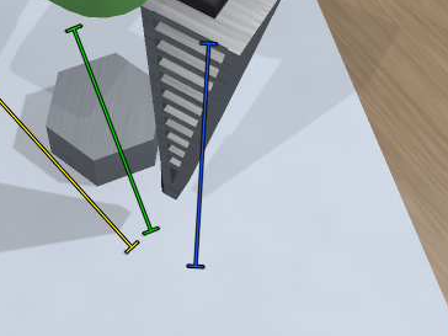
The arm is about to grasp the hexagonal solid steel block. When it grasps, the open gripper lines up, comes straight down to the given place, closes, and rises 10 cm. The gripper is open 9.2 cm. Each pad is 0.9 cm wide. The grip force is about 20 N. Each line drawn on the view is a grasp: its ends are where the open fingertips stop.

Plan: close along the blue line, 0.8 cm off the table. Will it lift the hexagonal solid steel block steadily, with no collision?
No.
